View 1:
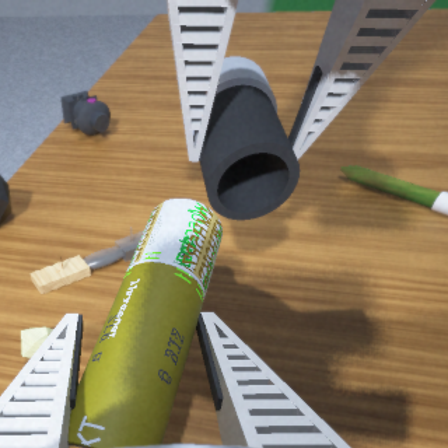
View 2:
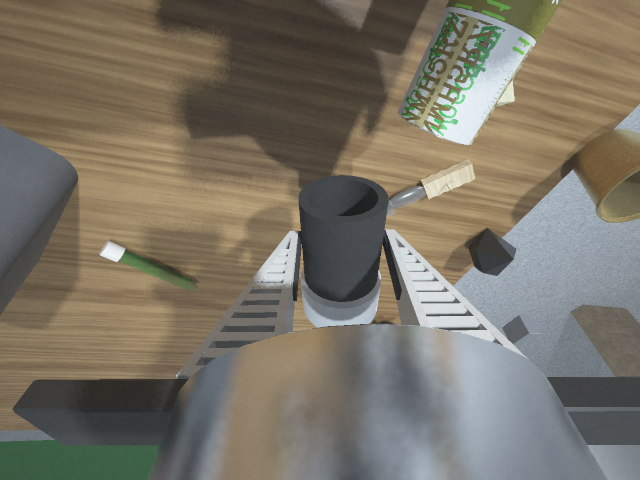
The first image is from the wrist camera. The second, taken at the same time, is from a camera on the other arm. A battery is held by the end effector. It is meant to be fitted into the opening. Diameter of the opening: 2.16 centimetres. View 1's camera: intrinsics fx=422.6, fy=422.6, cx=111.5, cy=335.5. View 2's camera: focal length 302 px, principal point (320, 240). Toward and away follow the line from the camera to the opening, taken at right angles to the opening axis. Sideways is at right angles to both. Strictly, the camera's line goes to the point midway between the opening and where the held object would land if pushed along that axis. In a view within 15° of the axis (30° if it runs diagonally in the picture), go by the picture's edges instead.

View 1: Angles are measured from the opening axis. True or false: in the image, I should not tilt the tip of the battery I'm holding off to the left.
False
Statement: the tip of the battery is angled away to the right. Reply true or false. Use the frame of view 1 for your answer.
true
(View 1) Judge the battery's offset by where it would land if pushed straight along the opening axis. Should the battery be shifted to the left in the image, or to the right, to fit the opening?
It should be shifted to the right.
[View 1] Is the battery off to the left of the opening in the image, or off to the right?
It's off to the left.
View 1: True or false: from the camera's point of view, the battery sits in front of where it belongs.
True
